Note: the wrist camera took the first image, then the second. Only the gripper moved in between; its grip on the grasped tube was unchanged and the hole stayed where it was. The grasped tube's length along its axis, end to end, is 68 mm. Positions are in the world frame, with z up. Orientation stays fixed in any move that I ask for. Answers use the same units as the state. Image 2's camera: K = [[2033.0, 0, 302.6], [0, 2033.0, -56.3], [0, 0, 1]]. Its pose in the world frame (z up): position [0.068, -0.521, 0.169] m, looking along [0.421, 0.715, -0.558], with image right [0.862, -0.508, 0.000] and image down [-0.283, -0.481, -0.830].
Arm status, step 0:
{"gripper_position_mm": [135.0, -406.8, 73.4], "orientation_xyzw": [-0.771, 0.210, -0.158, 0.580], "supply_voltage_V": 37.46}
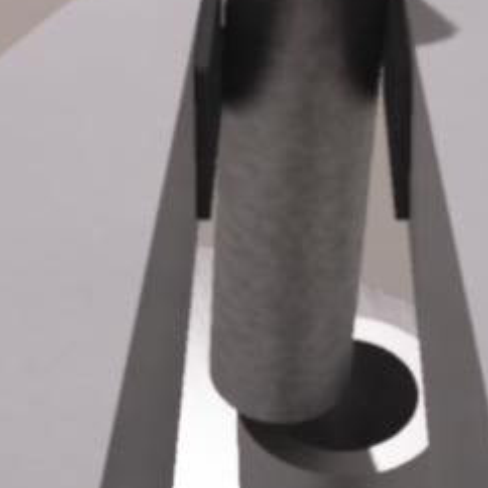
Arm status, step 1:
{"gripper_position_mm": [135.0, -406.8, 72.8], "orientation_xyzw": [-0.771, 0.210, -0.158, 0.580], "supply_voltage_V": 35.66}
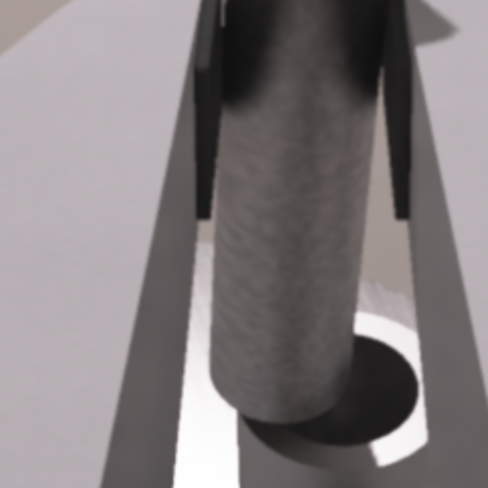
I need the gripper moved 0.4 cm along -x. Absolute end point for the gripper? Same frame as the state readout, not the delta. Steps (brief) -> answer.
Now at [135.0, -406.8, 72.8]
Move by [-4.0, 0.0, 0.0]
x: 135.0 - 4.0 = 131.0
y: -406.8 + 0.0 = -406.8
z: 72.8 + 0.0 = 72.8
Final answer: [131.0, -406.8, 72.8]

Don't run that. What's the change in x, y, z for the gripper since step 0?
[0.0, 0.0, -0.6]

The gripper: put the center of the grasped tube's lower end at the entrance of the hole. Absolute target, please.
[139.7, -409.9, 70.7]
